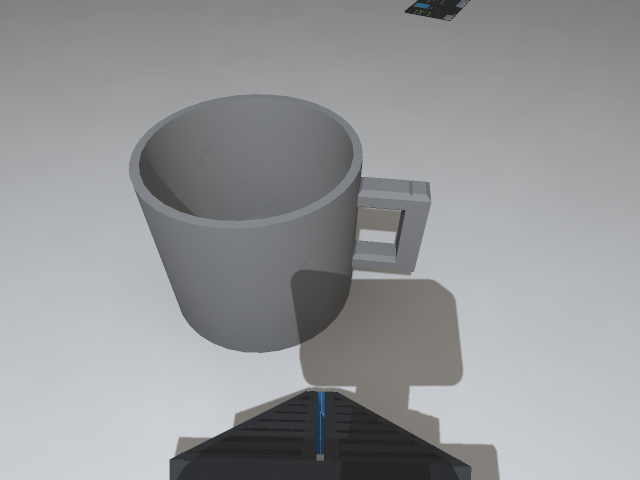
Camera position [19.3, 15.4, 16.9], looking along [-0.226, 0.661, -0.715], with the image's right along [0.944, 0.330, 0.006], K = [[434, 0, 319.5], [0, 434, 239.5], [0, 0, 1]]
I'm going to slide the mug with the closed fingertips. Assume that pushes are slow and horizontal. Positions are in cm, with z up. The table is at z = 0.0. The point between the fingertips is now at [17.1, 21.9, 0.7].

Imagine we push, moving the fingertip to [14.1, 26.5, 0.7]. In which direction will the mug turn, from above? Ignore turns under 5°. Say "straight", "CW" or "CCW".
straight

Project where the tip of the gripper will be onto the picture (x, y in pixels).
[290, 296]

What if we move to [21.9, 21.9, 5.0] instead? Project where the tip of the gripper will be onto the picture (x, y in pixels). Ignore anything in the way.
[482, 401]

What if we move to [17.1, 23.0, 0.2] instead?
[329, 390]
